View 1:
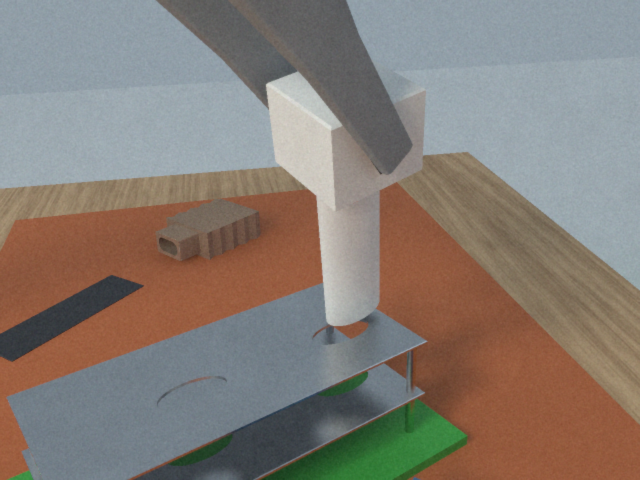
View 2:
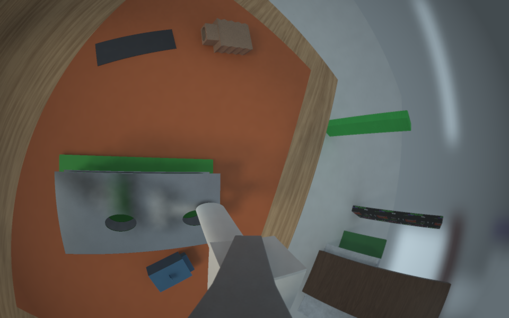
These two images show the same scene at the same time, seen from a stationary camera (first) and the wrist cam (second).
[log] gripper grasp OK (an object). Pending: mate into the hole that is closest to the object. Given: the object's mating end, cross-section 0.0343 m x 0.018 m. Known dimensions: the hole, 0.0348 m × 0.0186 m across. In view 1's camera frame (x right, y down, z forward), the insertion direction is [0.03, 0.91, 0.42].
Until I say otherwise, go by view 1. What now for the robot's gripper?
Tilt the object's tail end 17° away from the camera, pivoting on its tip. Shift the object 6.9 mm left and 16.7 mm towards the camera. Then slide it straight in.

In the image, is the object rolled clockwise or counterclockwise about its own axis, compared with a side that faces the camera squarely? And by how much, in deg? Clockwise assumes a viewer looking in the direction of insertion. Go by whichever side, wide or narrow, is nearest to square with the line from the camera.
35° counterclockwise

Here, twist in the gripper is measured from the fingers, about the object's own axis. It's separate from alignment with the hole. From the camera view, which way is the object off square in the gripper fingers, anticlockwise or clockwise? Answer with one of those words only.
clockwise

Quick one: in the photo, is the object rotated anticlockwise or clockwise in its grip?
It's rotated clockwise in its grip.
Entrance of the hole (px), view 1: x=340, y=331
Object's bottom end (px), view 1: x=353, y=308
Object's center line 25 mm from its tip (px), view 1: x=351, y=276
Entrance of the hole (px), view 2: x=196, y=217
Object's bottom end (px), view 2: x=210, y=209
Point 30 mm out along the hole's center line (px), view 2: x=207, y=225
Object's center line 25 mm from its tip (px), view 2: x=215, y=220
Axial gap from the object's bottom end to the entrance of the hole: 3.9 mm
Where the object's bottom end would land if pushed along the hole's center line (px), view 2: x=209, y=209
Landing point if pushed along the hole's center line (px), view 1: x=353, y=314
